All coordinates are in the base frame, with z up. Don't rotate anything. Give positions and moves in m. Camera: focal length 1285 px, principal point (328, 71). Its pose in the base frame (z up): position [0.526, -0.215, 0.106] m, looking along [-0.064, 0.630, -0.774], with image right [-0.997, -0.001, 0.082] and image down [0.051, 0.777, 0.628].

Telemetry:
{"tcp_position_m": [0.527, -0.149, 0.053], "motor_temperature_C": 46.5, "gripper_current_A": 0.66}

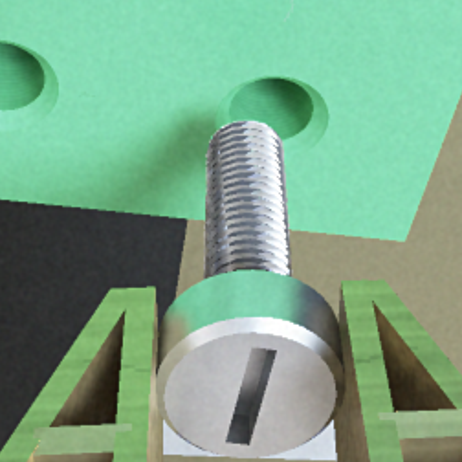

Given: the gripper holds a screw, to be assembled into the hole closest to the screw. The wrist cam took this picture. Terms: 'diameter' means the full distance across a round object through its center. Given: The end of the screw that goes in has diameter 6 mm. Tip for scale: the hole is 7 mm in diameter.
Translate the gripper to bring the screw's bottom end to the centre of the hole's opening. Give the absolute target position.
[0.525, -0.146, 0.046]
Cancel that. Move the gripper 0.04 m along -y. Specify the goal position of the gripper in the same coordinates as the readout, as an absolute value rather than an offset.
[0.527, -0.189, 0.053]
